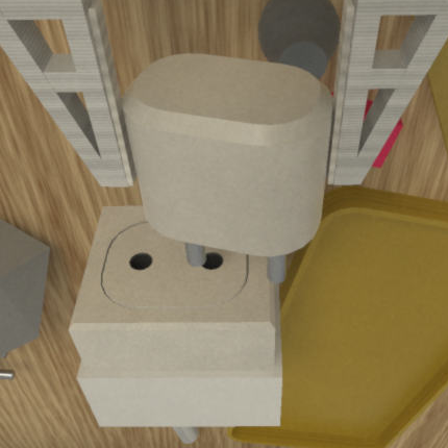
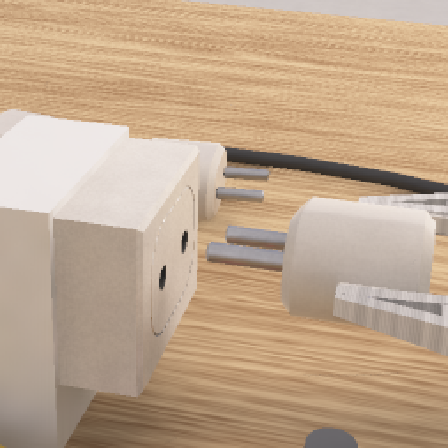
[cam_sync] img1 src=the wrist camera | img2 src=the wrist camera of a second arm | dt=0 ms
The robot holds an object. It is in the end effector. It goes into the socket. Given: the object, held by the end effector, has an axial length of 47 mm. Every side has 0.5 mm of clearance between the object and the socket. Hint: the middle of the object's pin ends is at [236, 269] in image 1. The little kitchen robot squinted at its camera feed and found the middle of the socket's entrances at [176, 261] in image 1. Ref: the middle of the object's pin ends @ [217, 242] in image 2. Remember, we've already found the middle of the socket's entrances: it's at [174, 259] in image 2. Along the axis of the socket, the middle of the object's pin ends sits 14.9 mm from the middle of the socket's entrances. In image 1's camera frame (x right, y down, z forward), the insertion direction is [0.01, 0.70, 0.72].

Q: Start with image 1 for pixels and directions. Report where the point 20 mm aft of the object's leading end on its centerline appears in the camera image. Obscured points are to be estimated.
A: [232, 205]

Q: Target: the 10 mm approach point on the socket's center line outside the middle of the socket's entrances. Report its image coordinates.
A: [171, 235]

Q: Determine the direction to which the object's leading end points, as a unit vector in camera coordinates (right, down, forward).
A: [0.01, 0.70, 0.72]

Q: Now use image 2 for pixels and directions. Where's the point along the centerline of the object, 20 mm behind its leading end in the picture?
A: [305, 254]

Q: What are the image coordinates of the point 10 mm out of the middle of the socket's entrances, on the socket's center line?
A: [213, 264]

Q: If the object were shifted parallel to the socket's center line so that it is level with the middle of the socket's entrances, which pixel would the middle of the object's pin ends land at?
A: [154, 233]

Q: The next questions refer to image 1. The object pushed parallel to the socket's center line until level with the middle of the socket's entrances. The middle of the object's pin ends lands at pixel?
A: [238, 307]

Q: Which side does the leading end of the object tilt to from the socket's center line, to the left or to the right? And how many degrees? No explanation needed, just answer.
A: 0°

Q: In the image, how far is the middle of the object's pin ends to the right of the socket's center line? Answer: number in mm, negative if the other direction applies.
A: 14.4

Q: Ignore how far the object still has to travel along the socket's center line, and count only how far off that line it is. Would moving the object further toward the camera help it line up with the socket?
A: No

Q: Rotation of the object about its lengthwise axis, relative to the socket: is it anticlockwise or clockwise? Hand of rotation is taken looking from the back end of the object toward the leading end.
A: clockwise

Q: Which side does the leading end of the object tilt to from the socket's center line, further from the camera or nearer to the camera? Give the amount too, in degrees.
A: 0°

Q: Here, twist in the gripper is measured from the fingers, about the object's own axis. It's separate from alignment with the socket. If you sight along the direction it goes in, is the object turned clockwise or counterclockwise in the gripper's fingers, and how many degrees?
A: Clockwise, 15 degrees

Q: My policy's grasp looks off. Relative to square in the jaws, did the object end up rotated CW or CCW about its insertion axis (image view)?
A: CW
